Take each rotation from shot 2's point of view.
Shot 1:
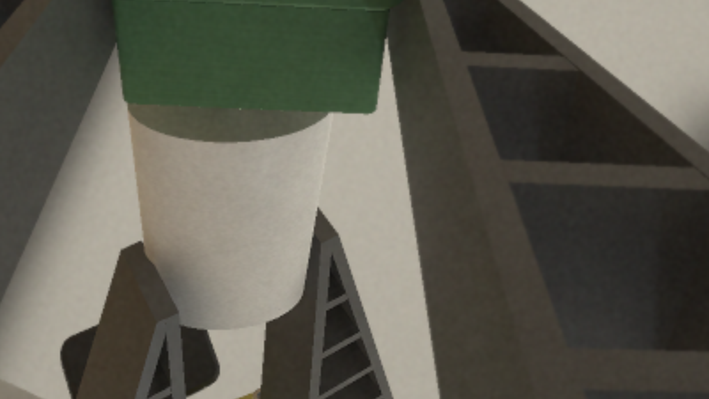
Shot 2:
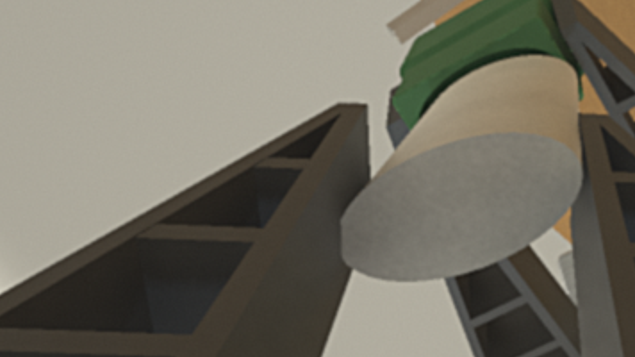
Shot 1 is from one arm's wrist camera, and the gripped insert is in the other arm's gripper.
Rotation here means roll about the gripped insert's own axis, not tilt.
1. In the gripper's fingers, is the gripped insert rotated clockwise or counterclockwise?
counterclockwise
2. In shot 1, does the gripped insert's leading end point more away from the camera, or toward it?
toward
